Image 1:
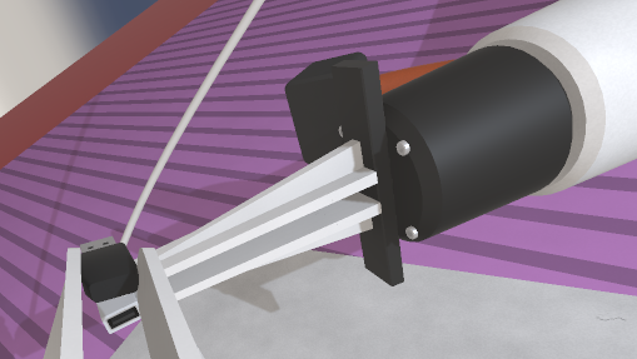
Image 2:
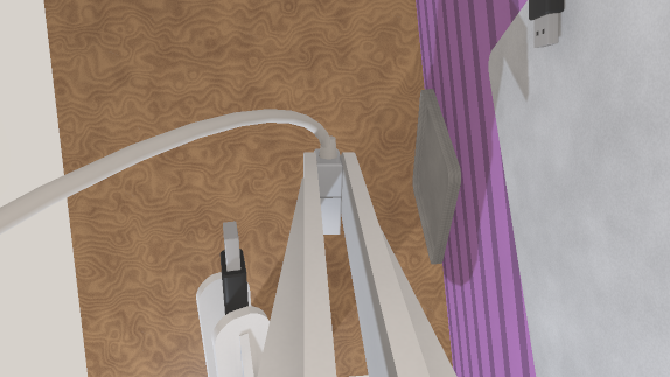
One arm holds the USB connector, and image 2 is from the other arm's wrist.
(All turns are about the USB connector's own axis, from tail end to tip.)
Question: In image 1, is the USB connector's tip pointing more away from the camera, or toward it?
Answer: Away

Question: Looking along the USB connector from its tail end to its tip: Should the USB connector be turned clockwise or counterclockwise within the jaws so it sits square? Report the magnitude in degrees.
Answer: Clockwise, 14°

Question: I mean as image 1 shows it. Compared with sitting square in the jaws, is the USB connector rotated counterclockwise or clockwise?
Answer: Counterclockwise
